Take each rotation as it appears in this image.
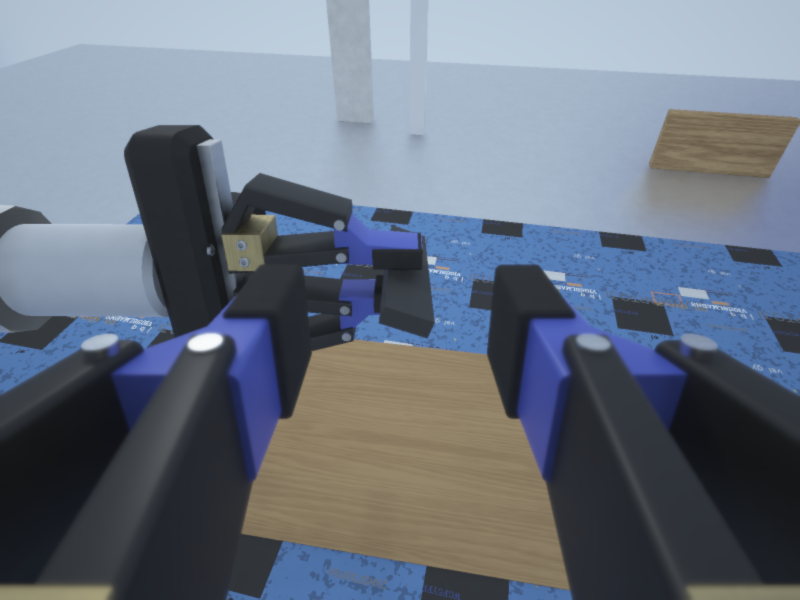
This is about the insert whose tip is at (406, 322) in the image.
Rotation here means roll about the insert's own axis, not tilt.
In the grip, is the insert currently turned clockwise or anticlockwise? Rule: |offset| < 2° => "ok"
Clockwise
